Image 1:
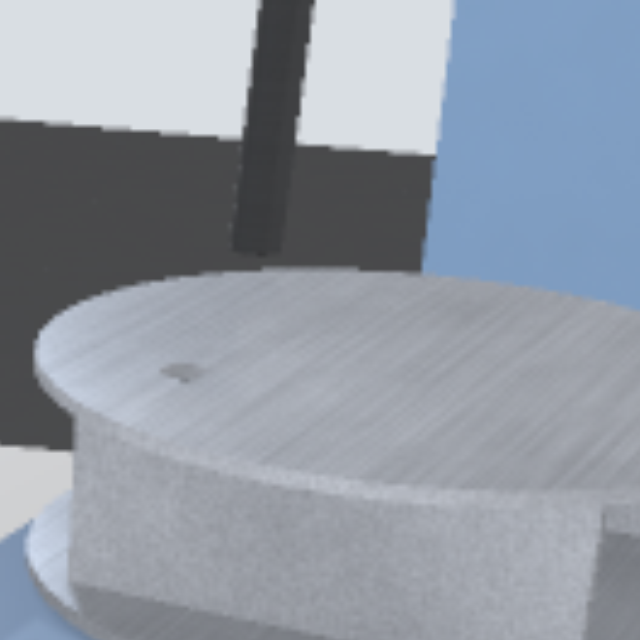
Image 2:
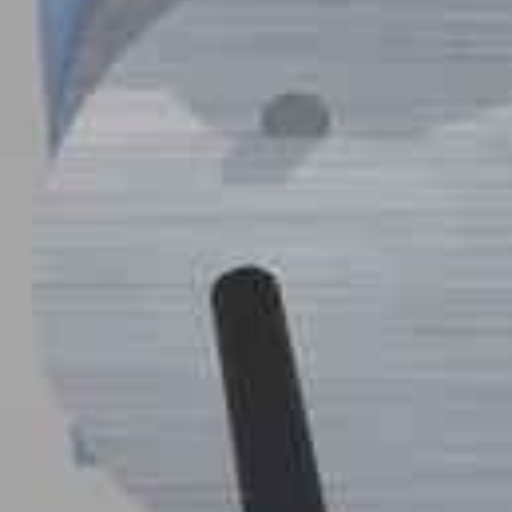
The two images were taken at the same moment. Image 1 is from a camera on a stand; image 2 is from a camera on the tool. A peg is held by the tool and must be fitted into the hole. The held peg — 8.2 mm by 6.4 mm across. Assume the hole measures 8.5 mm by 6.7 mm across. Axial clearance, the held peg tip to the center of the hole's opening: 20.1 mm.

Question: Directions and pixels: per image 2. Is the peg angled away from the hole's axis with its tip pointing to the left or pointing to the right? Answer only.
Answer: Left

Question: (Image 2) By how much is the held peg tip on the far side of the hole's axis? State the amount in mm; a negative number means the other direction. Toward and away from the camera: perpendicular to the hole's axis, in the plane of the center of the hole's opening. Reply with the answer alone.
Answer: 12

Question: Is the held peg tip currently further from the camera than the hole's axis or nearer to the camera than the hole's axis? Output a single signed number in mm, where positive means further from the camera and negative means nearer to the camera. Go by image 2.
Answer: 12

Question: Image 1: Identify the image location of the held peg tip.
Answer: (257, 252)

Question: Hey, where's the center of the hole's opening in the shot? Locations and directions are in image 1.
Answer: (187, 372)

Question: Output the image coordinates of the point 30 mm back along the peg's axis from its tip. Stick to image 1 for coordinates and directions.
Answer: (287, 20)

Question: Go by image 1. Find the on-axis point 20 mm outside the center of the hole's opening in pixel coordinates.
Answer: (197, 232)

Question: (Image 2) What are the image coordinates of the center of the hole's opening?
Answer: (295, 121)

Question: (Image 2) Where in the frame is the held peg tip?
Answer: (245, 294)

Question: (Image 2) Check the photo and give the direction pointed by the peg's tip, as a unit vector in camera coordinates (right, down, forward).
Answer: [-0.13, -0.49, 0.86]

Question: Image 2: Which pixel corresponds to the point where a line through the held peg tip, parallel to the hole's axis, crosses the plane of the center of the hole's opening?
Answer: (248, 198)

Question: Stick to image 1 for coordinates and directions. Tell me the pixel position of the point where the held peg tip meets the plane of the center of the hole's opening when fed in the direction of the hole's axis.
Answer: (244, 394)
